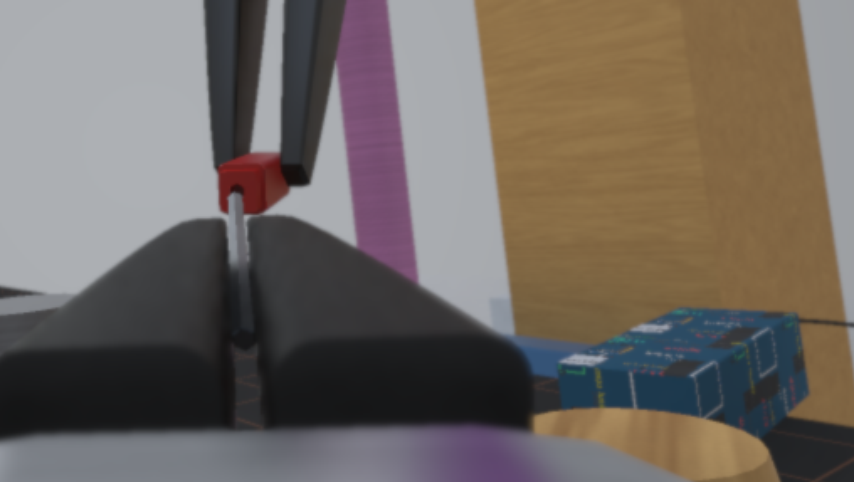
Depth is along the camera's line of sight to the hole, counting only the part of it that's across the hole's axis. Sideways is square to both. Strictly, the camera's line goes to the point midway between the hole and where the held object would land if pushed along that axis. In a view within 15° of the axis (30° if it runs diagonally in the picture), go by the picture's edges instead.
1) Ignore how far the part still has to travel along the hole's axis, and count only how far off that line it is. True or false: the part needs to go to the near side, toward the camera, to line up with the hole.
False
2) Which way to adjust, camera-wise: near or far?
Far.
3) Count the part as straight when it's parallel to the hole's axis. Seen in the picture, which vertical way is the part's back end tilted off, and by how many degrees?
Down, 12°
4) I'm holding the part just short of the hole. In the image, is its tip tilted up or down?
Up
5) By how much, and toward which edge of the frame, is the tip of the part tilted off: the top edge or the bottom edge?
12° toward the top edge
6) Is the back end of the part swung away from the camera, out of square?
No
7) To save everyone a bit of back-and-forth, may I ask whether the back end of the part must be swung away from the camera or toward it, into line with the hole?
Away
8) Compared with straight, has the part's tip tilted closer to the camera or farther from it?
Farther from the camera.
